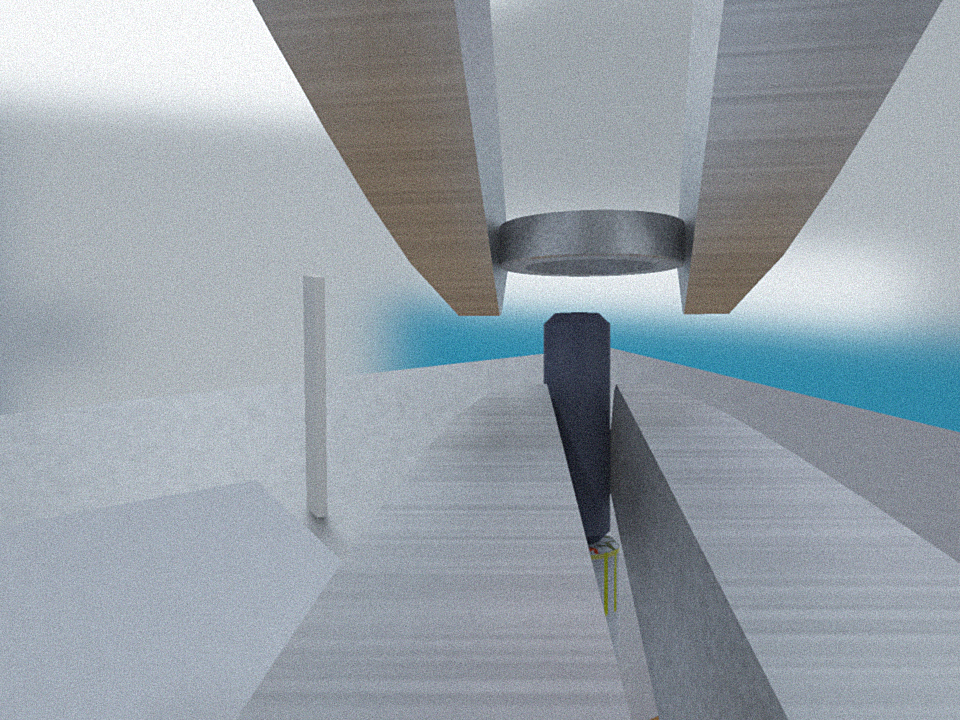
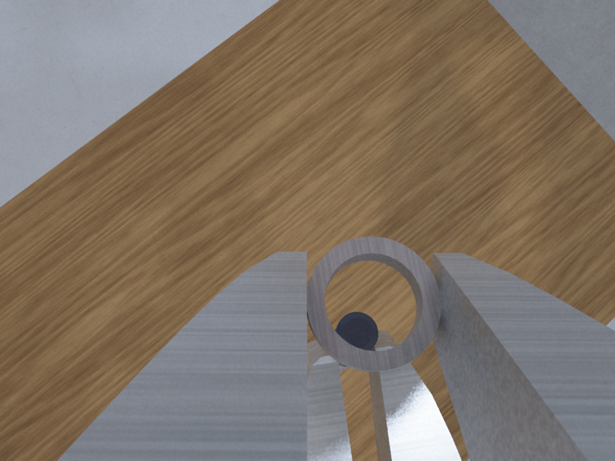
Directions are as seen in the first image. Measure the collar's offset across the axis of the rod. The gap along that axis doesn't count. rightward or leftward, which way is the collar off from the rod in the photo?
rightward
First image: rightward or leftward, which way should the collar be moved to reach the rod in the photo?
leftward
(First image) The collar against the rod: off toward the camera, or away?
away
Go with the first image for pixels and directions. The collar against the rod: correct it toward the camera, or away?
toward the camera
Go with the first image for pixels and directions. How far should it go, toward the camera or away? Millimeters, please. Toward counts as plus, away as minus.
+4.8 mm
